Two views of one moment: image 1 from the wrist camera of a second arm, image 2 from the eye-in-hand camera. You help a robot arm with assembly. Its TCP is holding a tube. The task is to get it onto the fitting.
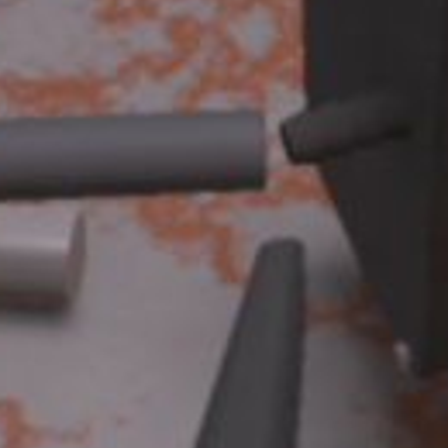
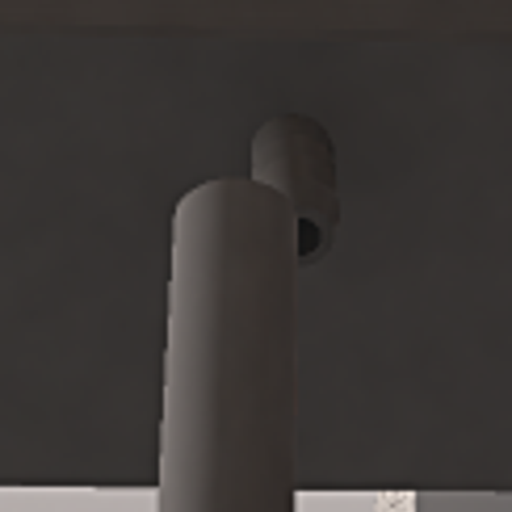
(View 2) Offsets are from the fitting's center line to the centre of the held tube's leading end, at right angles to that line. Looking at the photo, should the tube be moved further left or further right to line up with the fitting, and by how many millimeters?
Further right, 5 mm
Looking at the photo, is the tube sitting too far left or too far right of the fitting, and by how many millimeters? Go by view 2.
Too far left, 5 mm
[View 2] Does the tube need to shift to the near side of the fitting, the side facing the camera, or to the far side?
far
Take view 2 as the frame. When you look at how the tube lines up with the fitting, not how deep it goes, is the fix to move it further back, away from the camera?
Yes
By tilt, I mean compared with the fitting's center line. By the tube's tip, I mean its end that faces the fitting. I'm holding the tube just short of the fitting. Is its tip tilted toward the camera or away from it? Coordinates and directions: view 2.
Toward the camera.
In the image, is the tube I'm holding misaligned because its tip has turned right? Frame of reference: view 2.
Yes
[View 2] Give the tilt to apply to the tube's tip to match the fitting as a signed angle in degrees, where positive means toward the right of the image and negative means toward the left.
-3°
